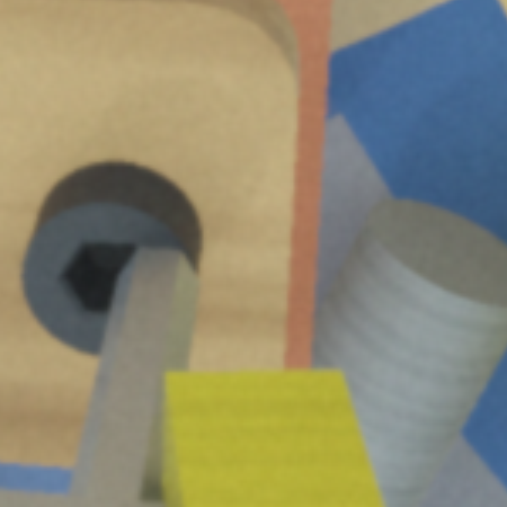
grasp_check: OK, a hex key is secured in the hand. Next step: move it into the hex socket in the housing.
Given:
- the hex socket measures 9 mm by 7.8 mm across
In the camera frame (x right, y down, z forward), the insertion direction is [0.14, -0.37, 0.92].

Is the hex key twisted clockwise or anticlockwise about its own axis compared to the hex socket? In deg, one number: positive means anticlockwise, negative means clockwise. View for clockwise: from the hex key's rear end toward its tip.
0
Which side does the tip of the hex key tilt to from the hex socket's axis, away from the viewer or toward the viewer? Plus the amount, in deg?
0 degrees
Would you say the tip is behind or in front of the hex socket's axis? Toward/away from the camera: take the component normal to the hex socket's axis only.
In front
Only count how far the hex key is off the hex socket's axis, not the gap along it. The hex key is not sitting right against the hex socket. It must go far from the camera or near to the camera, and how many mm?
Far from the camera, by 2 mm.
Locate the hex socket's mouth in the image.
(108, 282)
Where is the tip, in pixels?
(159, 277)
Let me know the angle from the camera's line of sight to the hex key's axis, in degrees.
30 degrees
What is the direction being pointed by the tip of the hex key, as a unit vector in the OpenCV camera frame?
[0.14, -0.37, 0.92]
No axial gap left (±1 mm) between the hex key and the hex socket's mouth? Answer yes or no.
Yes
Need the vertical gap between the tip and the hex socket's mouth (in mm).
0 mm
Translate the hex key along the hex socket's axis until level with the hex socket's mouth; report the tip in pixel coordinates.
(159, 276)
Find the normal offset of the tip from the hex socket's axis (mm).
5 mm
